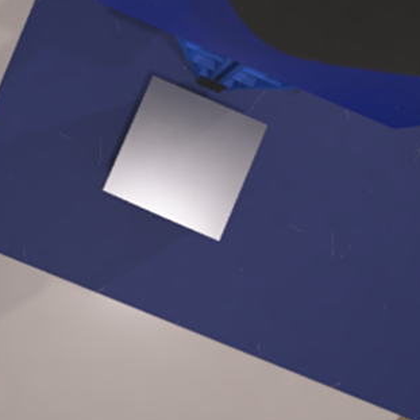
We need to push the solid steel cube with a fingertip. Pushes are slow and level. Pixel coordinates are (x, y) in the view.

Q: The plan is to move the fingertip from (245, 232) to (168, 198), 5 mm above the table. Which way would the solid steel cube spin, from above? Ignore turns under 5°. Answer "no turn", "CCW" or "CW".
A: CW

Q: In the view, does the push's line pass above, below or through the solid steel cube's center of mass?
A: Below it

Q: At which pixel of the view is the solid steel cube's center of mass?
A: (180, 158)
